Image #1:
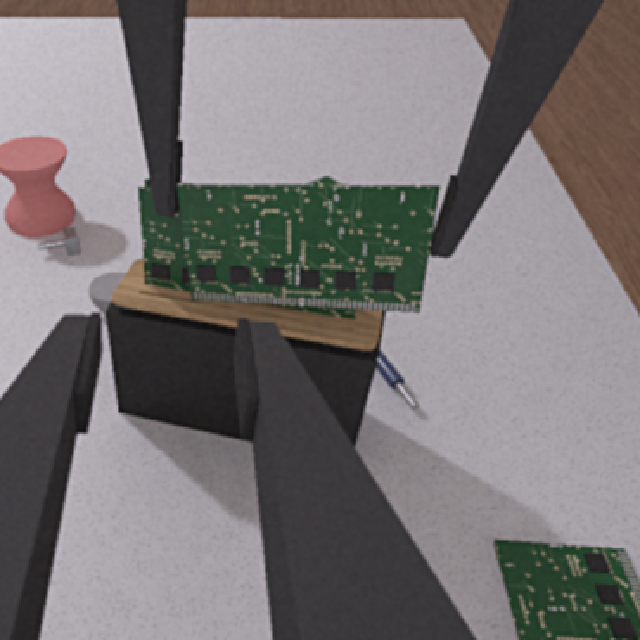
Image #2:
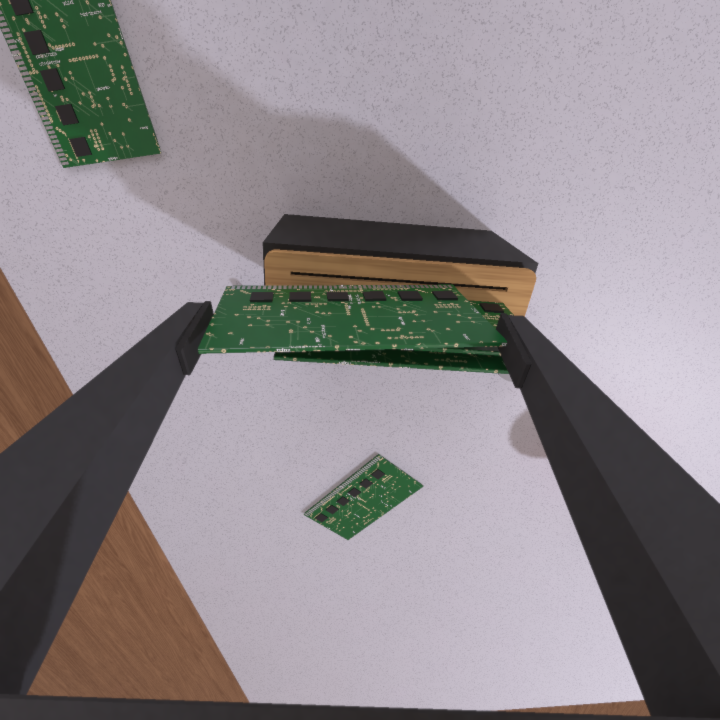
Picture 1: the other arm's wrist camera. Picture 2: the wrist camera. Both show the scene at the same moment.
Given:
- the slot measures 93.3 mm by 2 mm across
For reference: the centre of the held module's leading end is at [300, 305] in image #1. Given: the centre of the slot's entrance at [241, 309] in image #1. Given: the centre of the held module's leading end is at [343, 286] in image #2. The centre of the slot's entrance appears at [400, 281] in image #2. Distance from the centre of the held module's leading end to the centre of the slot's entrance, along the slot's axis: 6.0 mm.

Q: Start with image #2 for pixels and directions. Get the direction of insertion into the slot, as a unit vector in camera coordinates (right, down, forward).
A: [-0.02, -0.50, 0.87]
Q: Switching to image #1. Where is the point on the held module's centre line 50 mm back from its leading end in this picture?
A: [301, 191]
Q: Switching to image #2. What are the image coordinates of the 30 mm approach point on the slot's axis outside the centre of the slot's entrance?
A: [410, 309]
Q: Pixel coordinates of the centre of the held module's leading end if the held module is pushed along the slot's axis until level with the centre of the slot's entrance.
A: [343, 282]
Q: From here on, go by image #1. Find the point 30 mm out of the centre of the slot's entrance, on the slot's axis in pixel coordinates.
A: [245, 248]
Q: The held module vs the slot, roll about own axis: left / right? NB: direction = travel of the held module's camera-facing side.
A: right
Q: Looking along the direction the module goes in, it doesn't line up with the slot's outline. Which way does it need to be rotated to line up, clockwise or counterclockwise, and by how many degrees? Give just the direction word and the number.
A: clockwise 2
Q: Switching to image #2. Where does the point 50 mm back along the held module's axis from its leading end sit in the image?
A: [359, 344]
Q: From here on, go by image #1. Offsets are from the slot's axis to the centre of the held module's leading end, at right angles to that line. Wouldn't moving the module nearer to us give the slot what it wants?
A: No
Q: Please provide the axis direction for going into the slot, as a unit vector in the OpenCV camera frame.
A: [0.03, 0.70, 0.72]
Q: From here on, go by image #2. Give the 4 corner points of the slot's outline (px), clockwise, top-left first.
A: [294, 271], [504, 287], [502, 291], [294, 276]
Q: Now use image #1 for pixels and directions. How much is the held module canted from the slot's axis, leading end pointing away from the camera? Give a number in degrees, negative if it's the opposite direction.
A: -1
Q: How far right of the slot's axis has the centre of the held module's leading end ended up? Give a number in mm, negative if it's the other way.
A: 24.1
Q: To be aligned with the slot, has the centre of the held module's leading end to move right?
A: no
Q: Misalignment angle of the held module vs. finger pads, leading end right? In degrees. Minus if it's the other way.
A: 8
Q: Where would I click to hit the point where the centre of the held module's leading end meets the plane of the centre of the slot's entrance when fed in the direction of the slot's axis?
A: [298, 316]
